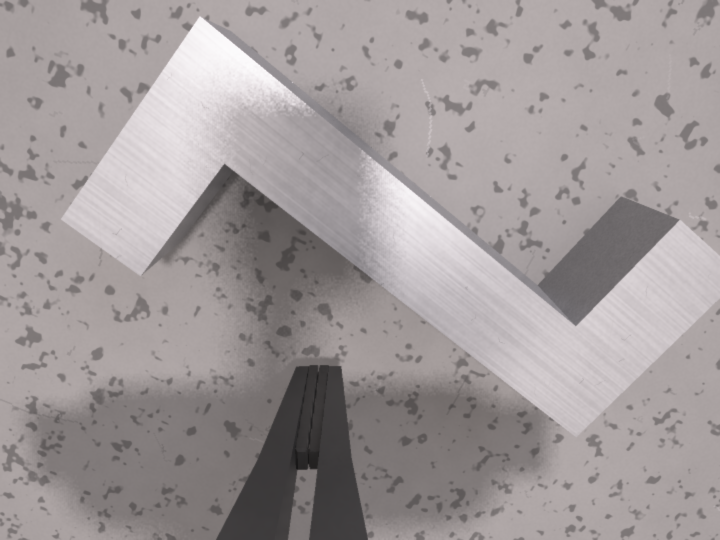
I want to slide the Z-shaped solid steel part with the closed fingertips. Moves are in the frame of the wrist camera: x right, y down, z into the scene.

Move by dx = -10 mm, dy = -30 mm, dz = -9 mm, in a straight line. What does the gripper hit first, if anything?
Nothing
